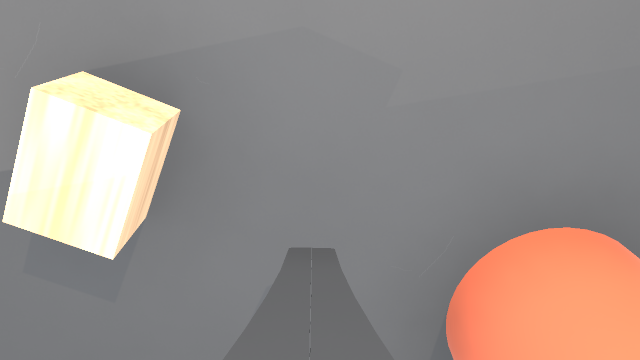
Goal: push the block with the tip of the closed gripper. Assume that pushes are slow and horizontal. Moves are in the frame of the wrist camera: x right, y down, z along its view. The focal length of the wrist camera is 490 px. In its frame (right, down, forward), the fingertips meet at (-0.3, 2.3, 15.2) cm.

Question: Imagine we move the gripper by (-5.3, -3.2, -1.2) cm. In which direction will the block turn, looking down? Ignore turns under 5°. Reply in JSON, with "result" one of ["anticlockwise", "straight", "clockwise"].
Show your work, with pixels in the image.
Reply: The push goes from (311, 254) to (124, 146).
In the image, it goes mostly left.
The center of mass is at (97, 162). Projected to the push's height, it's at (83, 172).
The push's line passes above the center of mass.
Pushing left, above the center of mass, turns it counterclockwise.
Answer: {"result": "anticlockwise"}

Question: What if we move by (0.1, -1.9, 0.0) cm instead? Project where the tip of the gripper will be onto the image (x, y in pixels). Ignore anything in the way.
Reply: (316, 192)

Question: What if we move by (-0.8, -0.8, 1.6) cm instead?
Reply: (290, 224)

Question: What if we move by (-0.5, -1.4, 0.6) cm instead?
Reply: (295, 208)
